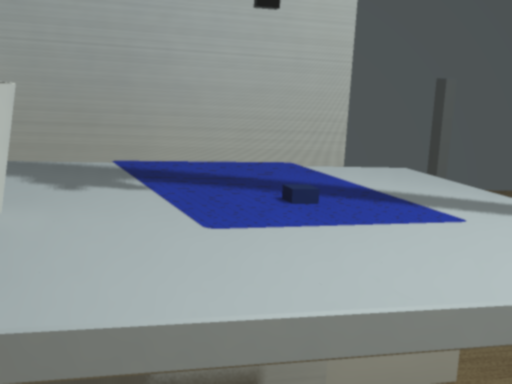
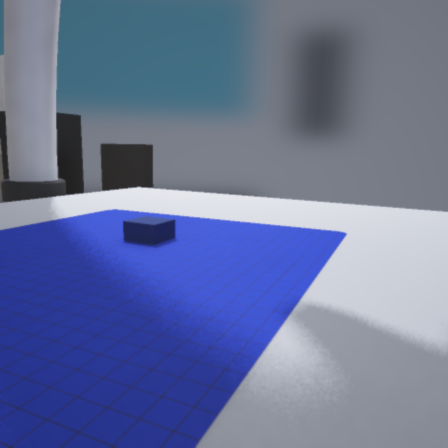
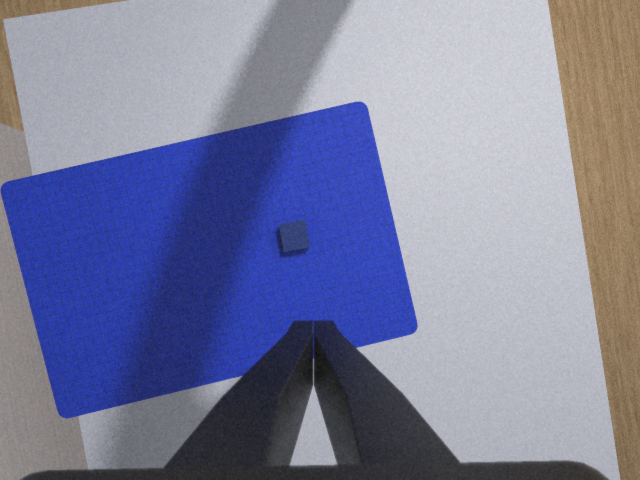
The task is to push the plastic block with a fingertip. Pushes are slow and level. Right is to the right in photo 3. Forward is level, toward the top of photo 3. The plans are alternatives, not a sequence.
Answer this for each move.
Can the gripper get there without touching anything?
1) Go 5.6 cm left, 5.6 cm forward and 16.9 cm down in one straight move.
Yes
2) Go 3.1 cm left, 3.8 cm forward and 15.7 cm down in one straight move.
Yes
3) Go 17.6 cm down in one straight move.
Yes
